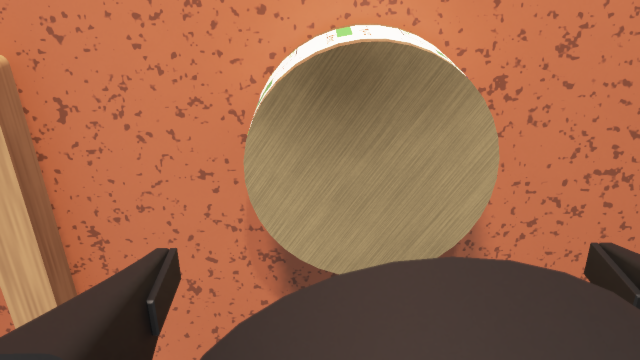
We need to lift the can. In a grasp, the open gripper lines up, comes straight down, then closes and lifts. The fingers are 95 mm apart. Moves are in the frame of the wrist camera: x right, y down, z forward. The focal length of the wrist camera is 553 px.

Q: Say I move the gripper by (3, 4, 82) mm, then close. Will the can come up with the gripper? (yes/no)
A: no

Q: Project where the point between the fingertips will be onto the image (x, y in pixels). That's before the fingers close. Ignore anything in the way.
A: (366, 240)
